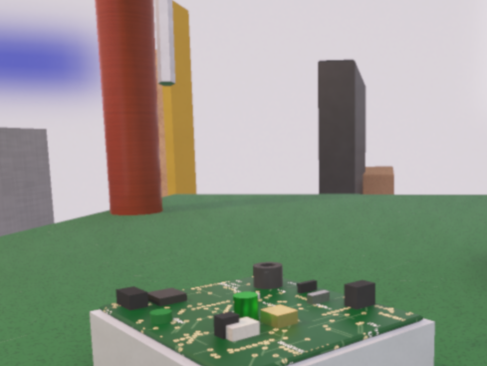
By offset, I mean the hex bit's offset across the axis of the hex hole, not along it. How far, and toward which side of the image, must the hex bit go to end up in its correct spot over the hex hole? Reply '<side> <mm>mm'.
right 34.0mm
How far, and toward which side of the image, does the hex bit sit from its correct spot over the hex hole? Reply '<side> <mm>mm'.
left 34.0mm
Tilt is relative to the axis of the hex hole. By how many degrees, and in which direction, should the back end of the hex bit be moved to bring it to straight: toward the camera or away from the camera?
10°, toward the camera
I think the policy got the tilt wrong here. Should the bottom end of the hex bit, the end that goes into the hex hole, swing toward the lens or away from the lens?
away
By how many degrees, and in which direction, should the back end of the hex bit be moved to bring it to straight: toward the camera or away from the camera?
10°, toward the camera
